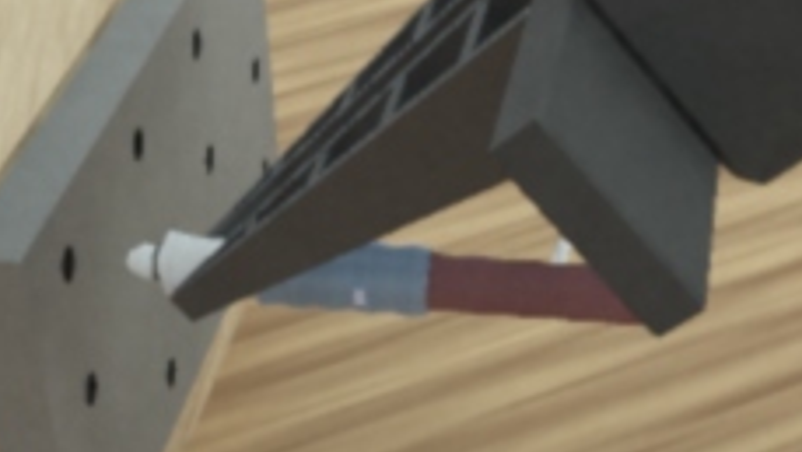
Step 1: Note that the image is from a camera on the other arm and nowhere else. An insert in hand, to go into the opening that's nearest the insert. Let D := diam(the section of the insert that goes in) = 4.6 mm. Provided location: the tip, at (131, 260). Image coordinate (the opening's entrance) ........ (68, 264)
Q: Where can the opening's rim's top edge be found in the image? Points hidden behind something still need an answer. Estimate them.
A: (69, 245)

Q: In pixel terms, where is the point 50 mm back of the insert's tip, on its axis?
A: (496, 286)

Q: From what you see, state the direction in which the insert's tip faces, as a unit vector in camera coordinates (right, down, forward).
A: [-0.98, -0.10, 0.18]

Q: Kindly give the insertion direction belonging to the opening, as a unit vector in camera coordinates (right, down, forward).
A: [-0.98, -0.09, 0.20]

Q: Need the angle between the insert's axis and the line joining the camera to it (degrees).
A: 73°

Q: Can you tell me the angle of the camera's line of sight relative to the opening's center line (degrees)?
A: 70°

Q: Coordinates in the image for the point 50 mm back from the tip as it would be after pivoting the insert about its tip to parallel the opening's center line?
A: (495, 284)

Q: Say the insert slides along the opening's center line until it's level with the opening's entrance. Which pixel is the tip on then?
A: (67, 256)

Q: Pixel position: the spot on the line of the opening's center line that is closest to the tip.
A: (132, 268)

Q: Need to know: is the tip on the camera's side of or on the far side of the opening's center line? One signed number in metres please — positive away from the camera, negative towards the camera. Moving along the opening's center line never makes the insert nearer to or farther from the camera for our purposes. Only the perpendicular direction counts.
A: -0.0006

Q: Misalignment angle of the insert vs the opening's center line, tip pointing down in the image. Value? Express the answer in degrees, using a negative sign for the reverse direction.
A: 0

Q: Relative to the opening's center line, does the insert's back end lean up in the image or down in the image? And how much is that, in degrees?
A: 0°

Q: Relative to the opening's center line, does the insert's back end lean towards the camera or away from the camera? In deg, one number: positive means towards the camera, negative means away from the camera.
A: -1
